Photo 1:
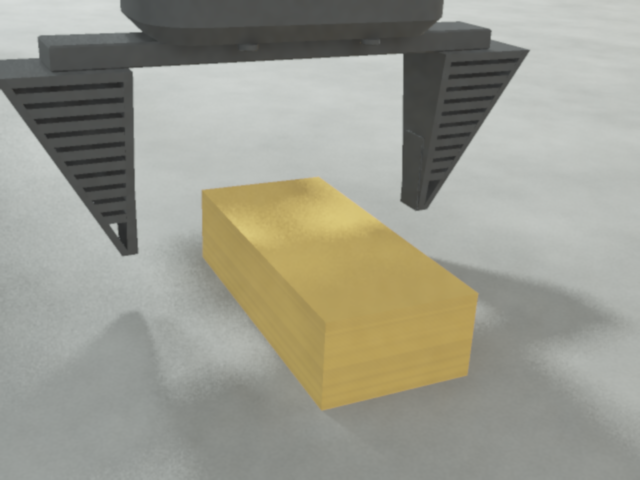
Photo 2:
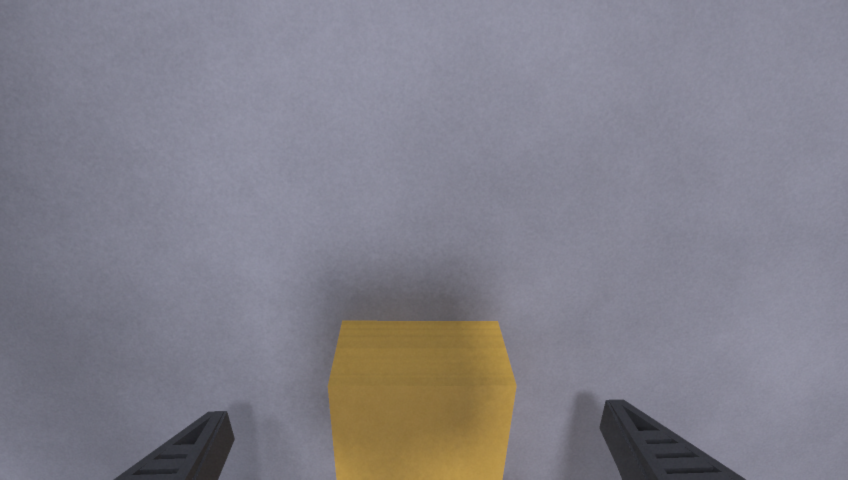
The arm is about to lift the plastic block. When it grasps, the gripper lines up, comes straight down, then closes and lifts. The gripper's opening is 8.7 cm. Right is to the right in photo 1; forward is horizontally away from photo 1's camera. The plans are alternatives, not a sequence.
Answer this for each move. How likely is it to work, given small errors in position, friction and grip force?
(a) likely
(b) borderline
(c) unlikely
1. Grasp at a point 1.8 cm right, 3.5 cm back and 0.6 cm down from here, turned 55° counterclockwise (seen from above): b
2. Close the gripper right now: a
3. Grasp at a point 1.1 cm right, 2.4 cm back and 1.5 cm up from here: c
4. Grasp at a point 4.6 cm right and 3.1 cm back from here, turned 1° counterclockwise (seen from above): c
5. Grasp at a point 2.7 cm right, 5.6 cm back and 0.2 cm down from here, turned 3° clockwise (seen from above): a
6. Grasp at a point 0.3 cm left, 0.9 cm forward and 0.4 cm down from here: a
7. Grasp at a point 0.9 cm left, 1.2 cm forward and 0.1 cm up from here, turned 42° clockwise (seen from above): c
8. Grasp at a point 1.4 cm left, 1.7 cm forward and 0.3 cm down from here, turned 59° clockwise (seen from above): c
